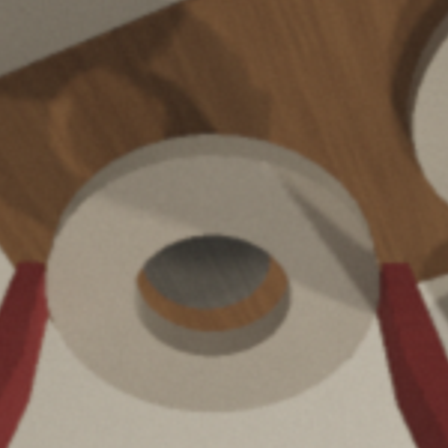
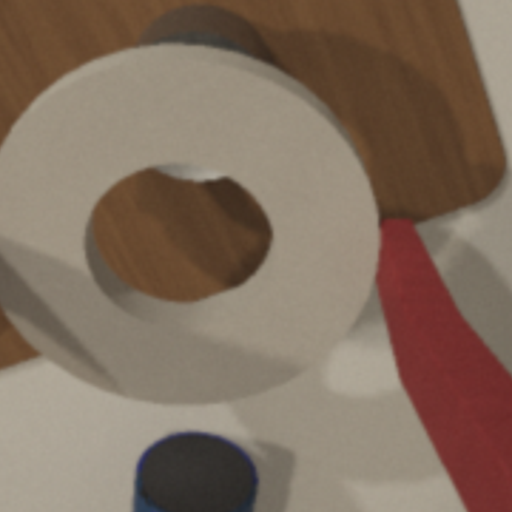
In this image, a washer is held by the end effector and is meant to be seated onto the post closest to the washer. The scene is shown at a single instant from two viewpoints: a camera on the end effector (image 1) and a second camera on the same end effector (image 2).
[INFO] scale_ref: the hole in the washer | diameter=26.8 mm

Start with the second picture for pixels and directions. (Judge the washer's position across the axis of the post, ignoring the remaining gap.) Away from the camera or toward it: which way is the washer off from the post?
away
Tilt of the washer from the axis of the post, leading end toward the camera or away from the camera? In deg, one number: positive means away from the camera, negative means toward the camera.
0
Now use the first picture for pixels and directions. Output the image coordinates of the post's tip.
[205, 259]
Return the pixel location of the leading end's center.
[211, 274]
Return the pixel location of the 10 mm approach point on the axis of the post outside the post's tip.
[205, 292]
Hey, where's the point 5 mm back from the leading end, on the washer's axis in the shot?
[211, 293]
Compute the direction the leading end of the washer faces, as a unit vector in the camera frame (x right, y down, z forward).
[0.03, -0.62, 0.79]
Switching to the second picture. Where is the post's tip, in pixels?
[196, 108]
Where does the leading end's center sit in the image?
[183, 226]
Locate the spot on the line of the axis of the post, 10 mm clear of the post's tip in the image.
[192, 133]
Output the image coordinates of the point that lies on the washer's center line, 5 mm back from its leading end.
[180, 244]
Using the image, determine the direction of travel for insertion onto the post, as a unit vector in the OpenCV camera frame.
[0.00, -0.43, 0.90]
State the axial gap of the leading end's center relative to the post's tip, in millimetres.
19
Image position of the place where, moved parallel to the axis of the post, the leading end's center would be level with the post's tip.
[191, 171]
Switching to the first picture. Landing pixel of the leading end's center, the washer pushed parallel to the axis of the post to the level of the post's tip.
[211, 213]
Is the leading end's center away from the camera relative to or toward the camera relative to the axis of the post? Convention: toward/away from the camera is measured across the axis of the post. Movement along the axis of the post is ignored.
toward
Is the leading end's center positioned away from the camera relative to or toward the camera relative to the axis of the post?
toward
